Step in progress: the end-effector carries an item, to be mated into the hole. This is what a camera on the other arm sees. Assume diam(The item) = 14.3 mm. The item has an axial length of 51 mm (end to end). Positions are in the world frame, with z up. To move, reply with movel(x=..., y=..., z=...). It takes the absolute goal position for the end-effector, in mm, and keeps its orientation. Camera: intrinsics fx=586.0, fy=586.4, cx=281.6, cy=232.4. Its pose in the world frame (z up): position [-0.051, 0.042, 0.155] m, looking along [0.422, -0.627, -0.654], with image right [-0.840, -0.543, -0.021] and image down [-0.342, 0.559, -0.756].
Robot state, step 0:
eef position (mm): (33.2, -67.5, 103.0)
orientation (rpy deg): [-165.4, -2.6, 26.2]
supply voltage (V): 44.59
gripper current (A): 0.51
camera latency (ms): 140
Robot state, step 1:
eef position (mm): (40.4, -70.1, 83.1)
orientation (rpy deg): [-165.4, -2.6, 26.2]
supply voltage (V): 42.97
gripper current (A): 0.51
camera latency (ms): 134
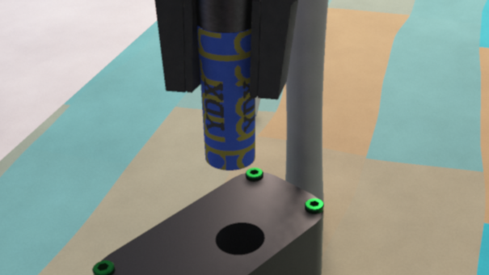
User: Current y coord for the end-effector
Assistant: -70.1
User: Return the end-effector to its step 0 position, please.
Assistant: movel(x=33.2, y=-67.5, z=103.0)
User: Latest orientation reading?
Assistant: [-165.4, -2.6, 26.2]
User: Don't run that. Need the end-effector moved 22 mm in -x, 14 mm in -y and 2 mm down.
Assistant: movel(x=18.4, y=-84.1, z=81.1)
